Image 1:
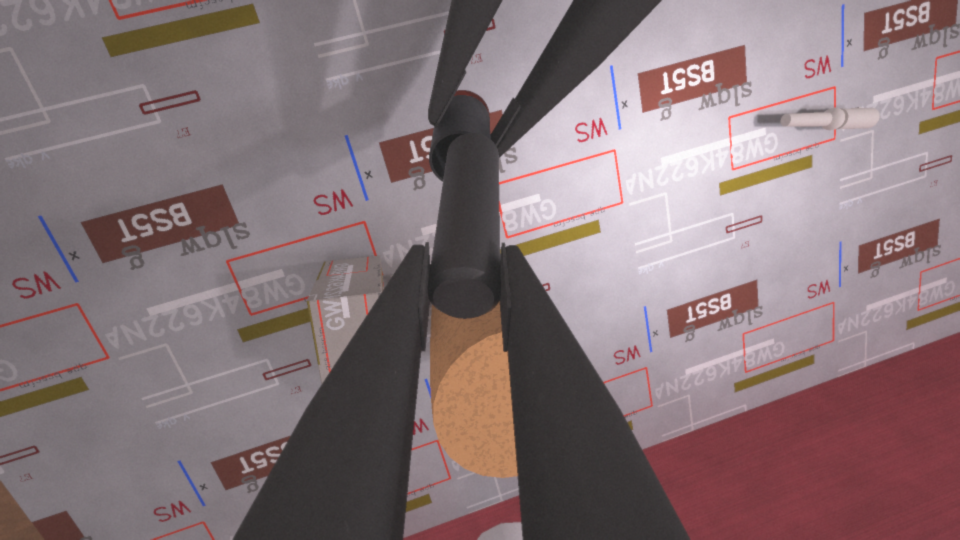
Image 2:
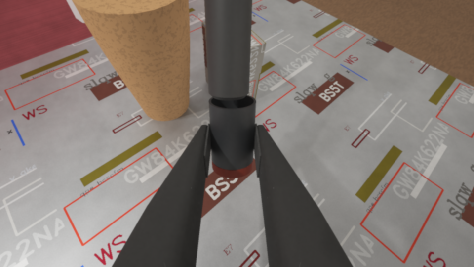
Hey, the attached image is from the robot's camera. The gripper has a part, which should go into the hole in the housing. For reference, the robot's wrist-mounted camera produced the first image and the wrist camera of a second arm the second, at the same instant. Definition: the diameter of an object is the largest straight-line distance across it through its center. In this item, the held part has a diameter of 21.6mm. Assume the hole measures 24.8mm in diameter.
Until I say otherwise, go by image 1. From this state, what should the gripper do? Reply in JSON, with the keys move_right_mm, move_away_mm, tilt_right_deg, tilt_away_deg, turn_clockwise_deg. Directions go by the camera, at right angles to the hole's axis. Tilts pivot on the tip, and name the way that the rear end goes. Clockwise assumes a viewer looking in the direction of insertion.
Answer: {"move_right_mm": -5.5, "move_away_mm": 6.0, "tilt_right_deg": 1, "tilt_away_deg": -2, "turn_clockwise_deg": 0}
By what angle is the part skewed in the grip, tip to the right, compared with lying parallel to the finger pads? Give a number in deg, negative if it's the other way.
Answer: 2.3
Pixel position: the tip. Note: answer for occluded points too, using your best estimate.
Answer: [473, 154]
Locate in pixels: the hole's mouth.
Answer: [460, 160]
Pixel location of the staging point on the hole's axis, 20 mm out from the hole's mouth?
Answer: [458, 184]
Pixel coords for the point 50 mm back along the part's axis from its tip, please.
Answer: [468, 229]
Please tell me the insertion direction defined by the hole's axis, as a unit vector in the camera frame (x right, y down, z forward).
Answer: [0.02, -0.67, 0.75]
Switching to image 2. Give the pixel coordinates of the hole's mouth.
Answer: [232, 100]
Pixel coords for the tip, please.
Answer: [228, 95]
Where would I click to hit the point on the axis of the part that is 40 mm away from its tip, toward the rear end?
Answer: [228, 10]
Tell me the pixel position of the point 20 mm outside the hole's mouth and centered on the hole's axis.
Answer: [232, 65]
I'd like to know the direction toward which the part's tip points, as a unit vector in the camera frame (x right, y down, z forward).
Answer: [0.00, 0.90, 0.43]
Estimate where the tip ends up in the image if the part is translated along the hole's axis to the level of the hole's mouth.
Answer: [228, 105]
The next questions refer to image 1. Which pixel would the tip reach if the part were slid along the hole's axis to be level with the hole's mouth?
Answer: [473, 148]
